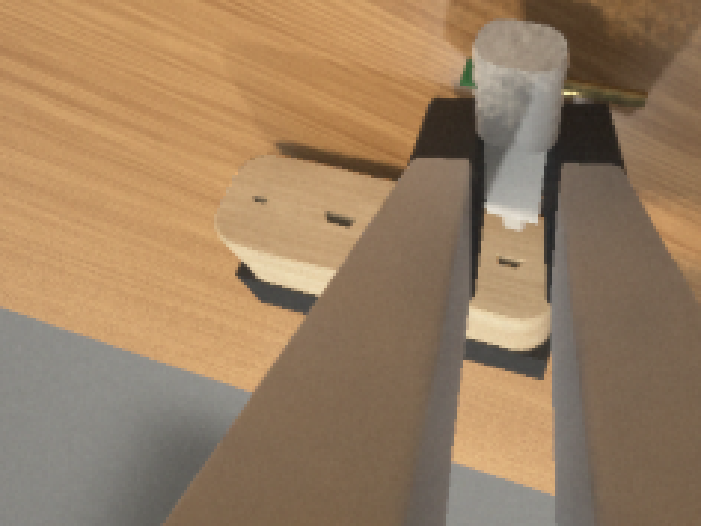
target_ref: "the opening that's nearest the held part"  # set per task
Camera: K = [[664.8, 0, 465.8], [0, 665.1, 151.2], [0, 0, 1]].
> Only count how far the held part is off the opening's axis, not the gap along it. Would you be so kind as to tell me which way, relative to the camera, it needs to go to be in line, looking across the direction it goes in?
Toward the camera

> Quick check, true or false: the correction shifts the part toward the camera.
True
